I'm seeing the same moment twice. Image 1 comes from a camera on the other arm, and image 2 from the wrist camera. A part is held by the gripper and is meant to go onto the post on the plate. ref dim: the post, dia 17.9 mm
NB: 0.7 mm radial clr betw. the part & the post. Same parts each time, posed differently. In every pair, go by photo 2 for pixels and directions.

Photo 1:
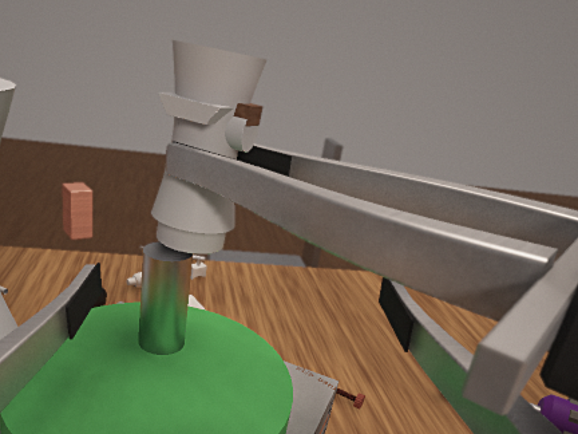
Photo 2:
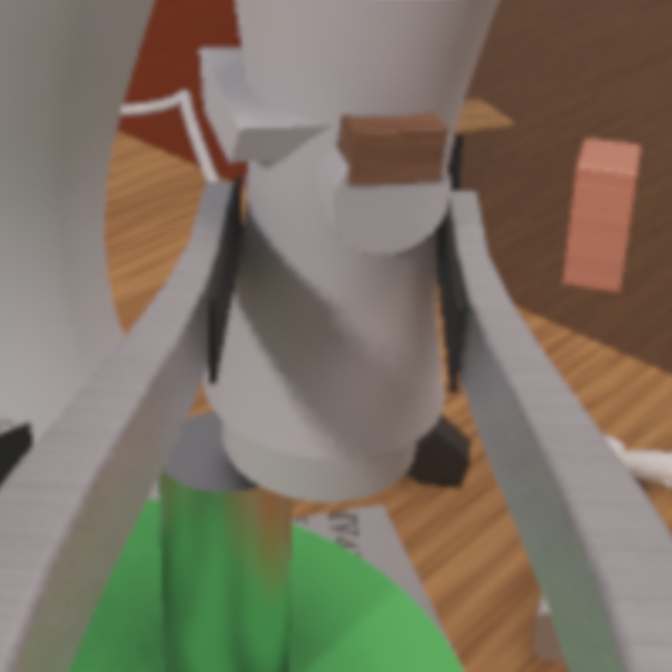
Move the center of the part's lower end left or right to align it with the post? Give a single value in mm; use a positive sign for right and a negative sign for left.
-12
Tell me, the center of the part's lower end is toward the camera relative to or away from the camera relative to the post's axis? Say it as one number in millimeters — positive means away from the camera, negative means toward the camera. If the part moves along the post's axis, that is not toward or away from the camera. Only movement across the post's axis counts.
1
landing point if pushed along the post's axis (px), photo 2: [318, 445]

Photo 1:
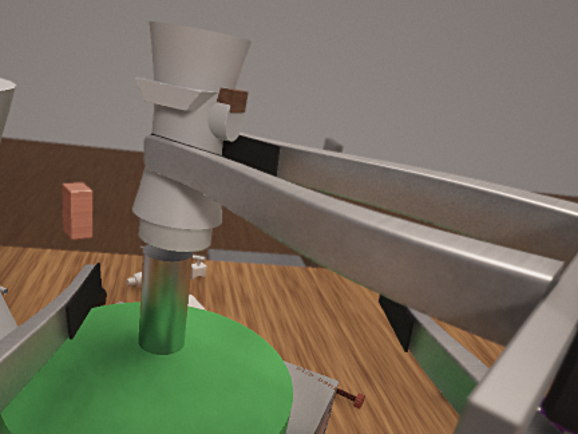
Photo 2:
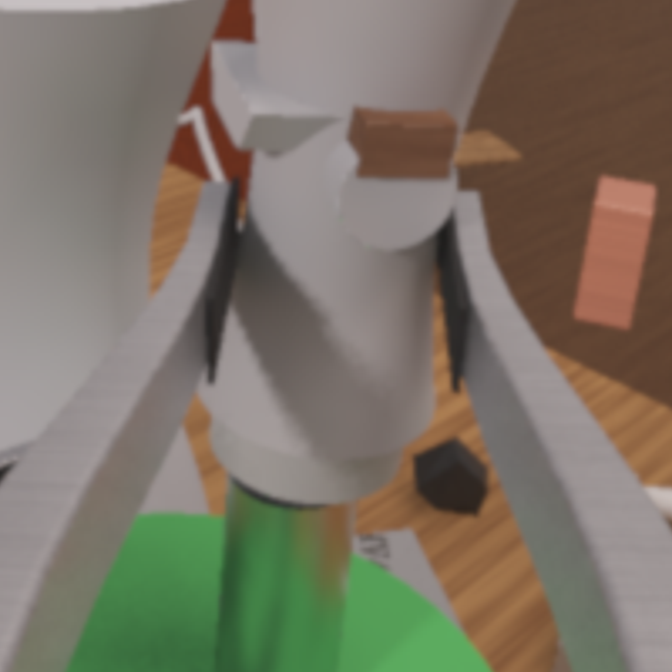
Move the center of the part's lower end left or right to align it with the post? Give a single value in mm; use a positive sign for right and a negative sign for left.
-1
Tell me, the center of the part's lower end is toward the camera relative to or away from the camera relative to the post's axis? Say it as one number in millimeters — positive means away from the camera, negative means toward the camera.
-2
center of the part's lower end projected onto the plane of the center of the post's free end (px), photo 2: [302, 476]

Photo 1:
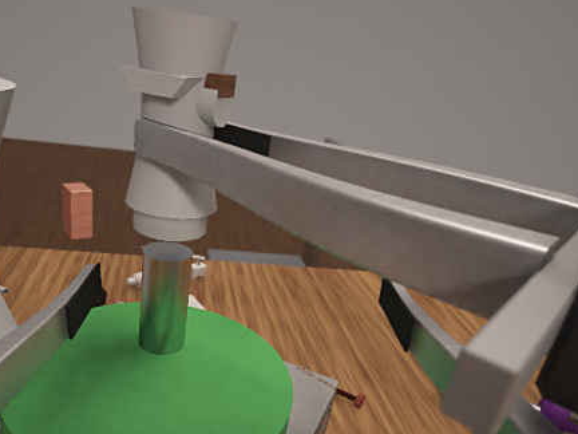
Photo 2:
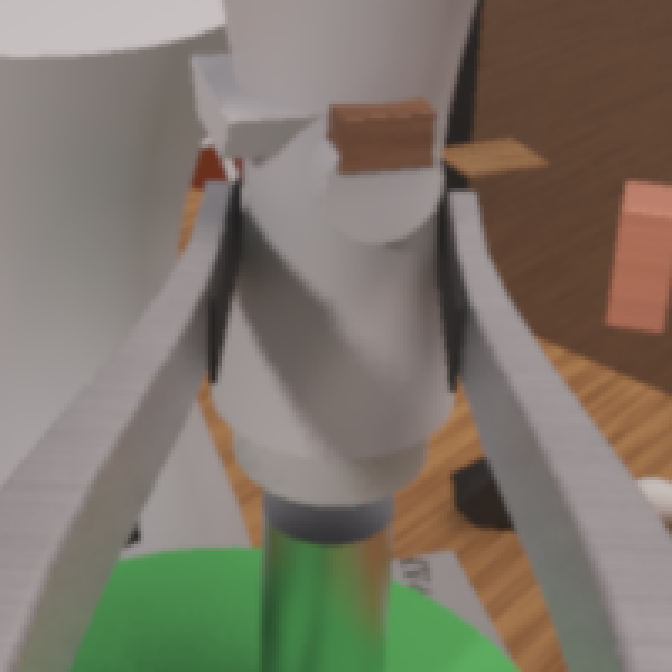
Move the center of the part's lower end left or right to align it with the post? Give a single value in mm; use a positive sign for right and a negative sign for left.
0
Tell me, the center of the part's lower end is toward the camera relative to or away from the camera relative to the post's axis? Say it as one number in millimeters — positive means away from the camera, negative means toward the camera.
0
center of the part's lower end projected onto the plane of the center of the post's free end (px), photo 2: [328, 502]

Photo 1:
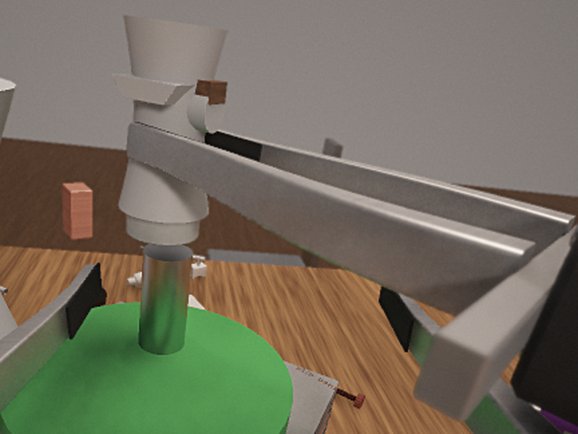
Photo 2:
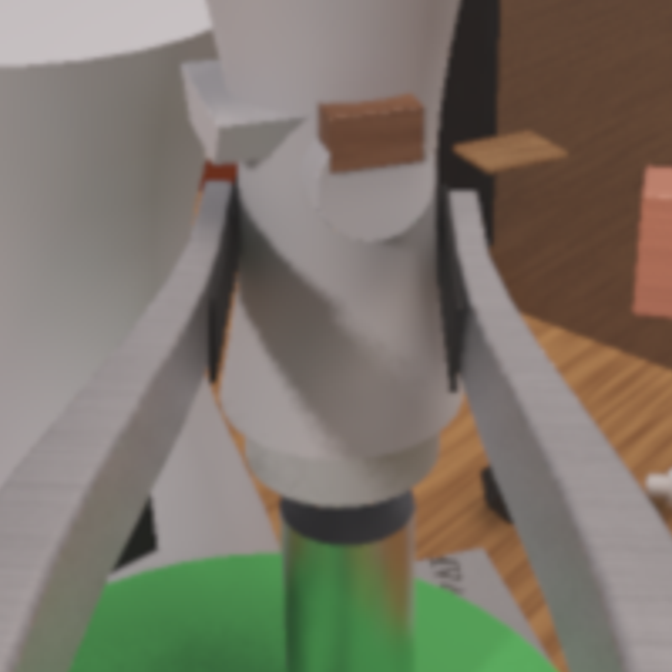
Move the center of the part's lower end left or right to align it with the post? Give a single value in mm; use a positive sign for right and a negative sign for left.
0
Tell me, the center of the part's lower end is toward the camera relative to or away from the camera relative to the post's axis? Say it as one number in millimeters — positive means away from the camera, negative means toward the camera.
3
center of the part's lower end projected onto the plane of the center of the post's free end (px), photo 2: [343, 488]

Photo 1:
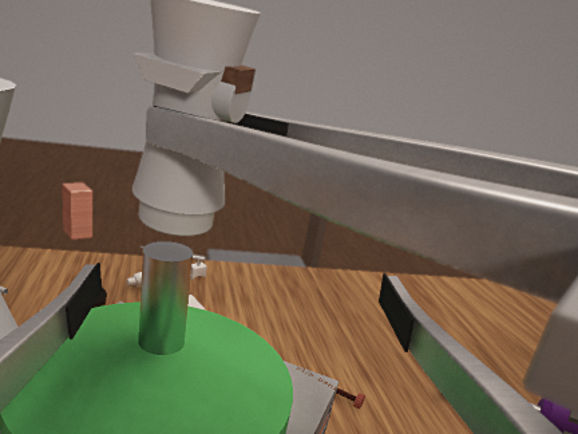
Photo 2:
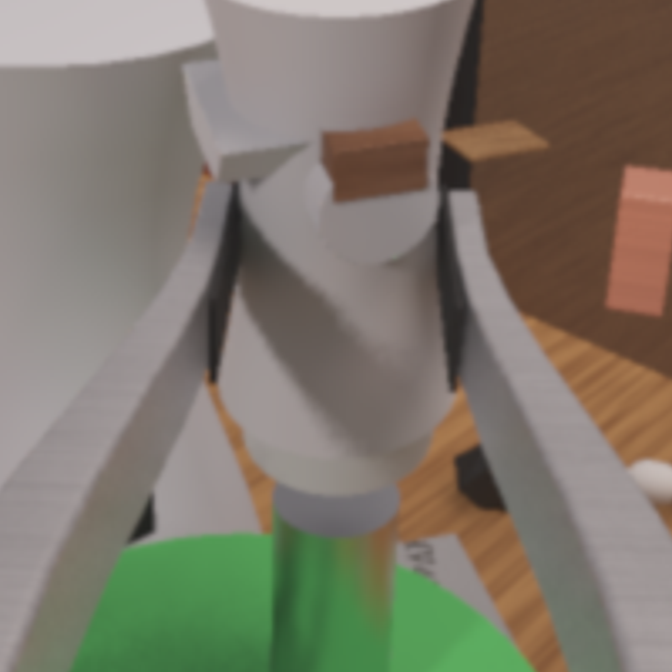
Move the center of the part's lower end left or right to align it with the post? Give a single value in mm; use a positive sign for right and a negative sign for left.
0
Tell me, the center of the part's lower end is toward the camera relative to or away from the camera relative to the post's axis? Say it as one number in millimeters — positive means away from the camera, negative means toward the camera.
-3
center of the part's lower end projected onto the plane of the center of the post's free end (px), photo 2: [335, 508]

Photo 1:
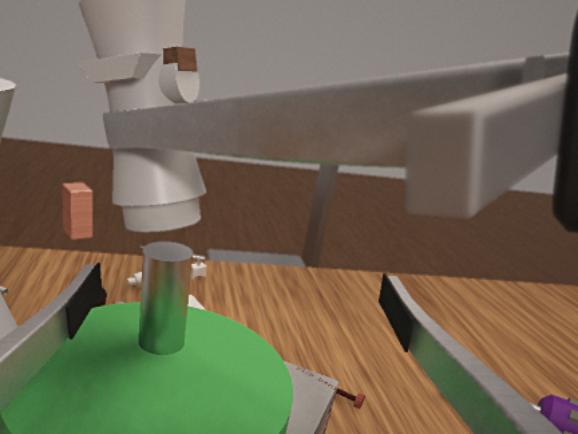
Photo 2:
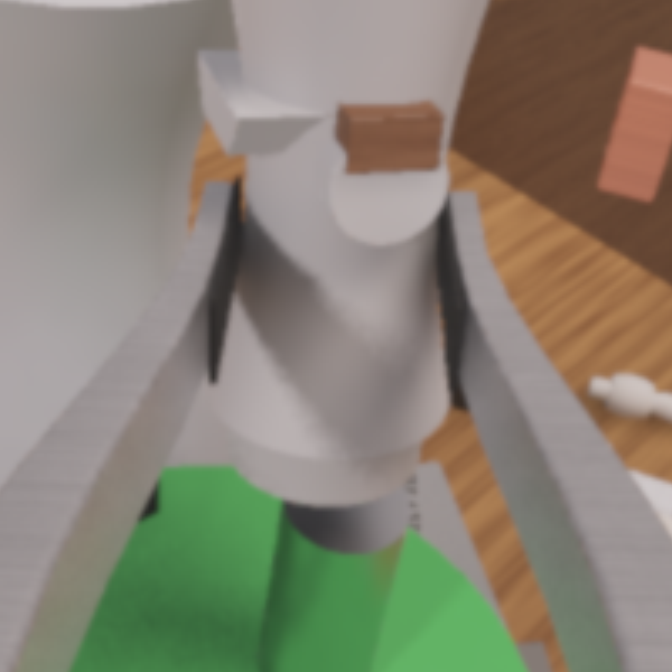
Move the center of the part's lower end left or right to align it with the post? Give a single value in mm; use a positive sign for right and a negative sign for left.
4
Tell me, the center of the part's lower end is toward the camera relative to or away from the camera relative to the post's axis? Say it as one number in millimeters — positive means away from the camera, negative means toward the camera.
-2
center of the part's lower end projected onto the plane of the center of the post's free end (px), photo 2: [312, 507]
